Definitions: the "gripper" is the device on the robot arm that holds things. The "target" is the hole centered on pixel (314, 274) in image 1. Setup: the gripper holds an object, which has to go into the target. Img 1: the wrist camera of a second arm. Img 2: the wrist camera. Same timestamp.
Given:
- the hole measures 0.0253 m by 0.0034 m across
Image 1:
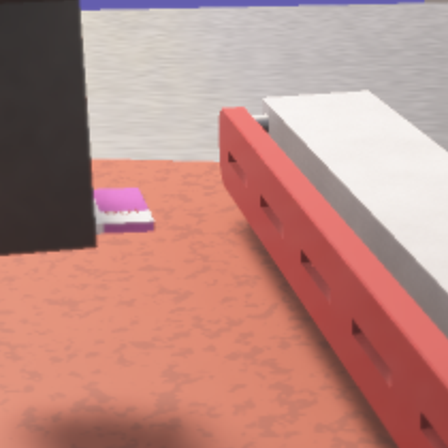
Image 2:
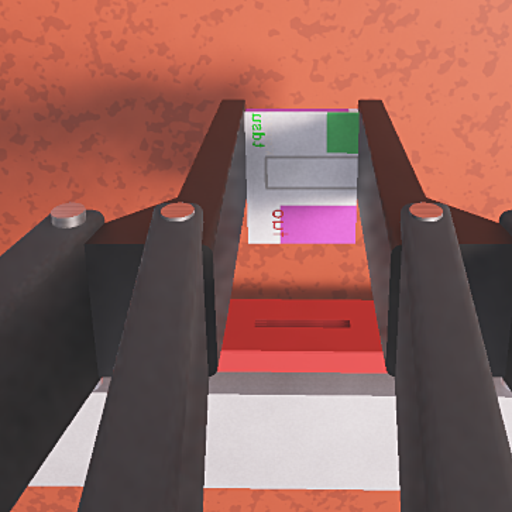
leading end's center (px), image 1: x=146, y=208
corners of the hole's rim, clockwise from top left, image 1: x=300, y=248, x=330, y=288, x=330, y=303, x=300, y=262
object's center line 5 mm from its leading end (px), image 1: x=121, y=209
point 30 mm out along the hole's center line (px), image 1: x=173, y=287
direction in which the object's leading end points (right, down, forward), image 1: [0.98, -0.07, 0.19]
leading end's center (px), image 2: x=301, y=241
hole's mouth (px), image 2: x=302, y=323
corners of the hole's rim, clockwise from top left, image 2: x=255, y=319, x=349, y=319, x=350, y=327, x=254, y=326
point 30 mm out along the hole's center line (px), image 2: x=302, y=222
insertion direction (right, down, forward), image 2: [0.00, 0.95, 0.31]
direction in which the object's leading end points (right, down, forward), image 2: [0.00, 0.94, 0.35]
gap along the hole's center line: 35 mm
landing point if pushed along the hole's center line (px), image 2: x=301, y=368
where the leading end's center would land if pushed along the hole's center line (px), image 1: x=314, y=195
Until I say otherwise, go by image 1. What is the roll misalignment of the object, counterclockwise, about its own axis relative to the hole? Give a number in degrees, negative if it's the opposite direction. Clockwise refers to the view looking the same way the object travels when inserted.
+0.8
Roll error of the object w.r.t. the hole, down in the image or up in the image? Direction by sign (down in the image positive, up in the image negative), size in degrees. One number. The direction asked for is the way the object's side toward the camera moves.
-0.8
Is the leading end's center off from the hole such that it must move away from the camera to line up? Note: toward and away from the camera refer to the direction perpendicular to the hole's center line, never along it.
yes
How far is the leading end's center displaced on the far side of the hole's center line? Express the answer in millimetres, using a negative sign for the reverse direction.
-6
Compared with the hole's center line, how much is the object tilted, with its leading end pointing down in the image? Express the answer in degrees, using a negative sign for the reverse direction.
+2.2
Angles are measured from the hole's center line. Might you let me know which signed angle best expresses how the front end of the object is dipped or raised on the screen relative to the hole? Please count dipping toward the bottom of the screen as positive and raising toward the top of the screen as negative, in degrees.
+2.2°
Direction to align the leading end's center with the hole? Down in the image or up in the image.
down
